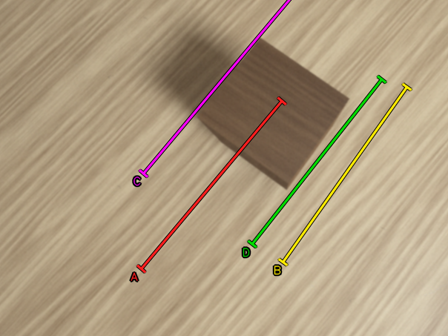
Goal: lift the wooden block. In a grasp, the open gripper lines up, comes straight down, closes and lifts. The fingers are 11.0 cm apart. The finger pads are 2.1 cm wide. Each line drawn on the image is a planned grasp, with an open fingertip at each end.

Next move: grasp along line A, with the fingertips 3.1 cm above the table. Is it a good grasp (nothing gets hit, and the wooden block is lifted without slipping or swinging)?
No
